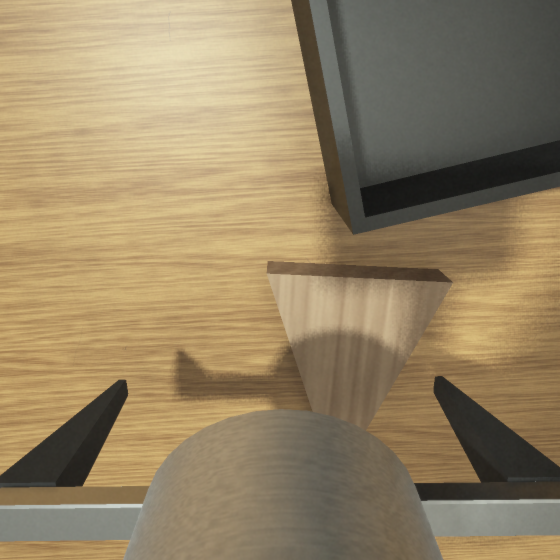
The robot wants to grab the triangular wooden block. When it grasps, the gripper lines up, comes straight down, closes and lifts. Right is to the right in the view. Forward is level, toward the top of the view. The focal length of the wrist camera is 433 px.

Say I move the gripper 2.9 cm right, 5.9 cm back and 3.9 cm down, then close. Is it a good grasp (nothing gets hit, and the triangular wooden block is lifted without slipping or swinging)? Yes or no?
Yes

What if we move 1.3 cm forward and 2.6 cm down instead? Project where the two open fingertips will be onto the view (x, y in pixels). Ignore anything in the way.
[145, 319] and [415, 316]

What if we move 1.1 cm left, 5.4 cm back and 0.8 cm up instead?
[106, 529] and [393, 526]

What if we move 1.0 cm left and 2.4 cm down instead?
[123, 351] and [388, 348]

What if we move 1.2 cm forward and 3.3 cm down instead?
[150, 314] and [409, 311]

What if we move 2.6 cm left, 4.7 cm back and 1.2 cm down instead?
[85, 471] and [344, 468]

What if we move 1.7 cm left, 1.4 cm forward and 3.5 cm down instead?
[110, 308] and [367, 305]
